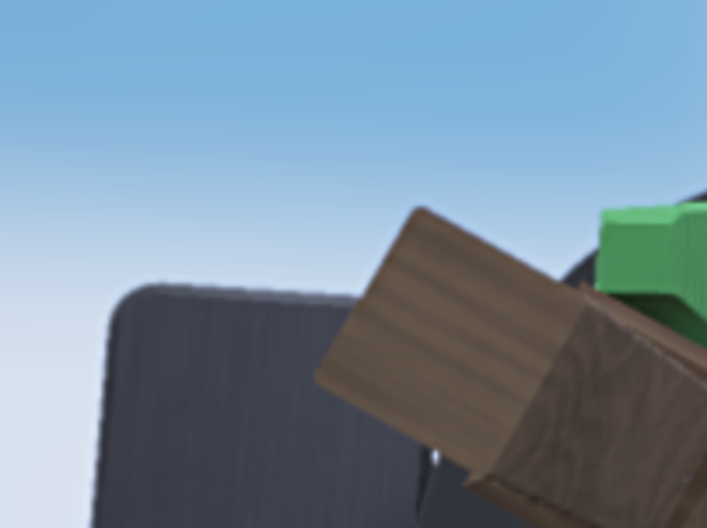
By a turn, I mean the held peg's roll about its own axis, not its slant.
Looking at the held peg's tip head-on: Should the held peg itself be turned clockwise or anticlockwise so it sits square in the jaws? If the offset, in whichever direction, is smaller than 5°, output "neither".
Anticlockwise
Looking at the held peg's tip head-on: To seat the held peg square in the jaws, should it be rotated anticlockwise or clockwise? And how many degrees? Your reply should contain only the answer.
27° anticlockwise
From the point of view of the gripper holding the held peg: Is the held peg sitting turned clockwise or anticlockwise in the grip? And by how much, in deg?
27° anticlockwise
